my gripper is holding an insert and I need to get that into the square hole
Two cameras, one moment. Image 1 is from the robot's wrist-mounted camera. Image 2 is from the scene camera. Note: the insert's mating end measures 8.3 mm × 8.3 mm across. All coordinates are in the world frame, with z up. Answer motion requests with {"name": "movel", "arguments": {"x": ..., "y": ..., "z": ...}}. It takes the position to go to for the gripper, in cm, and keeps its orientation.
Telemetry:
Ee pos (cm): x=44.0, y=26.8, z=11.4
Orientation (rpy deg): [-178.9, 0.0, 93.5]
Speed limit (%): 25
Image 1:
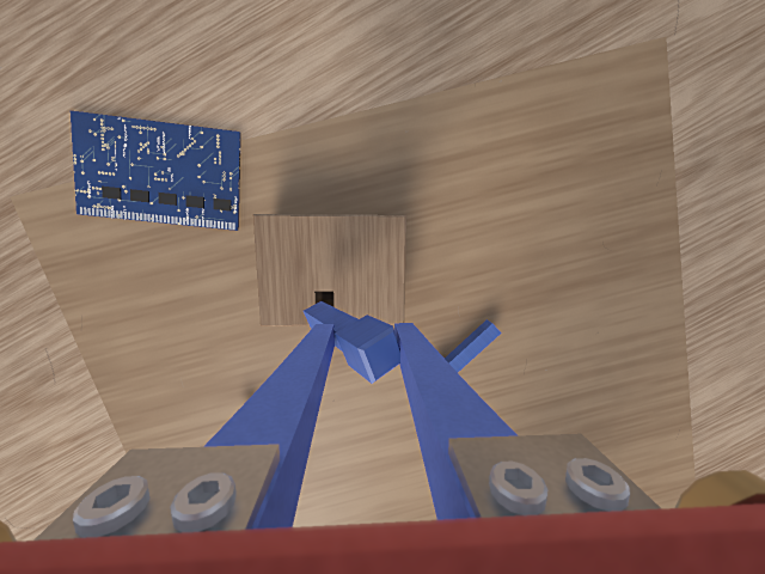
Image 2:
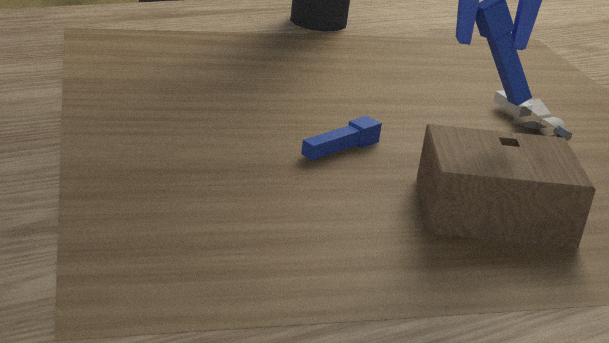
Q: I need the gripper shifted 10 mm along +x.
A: {"name": "movel", "arguments": {"x": 45.0, "y": 26.8, "z": 11.4}}
